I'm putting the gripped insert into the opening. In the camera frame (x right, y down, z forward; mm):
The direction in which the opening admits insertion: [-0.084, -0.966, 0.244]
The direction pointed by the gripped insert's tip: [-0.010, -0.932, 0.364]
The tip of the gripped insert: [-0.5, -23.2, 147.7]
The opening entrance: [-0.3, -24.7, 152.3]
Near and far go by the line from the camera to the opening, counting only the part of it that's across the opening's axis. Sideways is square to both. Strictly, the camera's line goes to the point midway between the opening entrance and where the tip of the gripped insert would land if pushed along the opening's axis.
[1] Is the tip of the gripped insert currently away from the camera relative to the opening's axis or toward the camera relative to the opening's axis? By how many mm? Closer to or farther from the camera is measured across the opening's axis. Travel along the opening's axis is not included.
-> toward, 4.1 mm
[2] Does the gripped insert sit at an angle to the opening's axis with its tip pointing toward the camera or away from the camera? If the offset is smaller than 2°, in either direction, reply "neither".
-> away
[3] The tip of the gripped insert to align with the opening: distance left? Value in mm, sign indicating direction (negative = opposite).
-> -0.3
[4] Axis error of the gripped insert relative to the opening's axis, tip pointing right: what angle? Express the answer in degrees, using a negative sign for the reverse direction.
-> 4
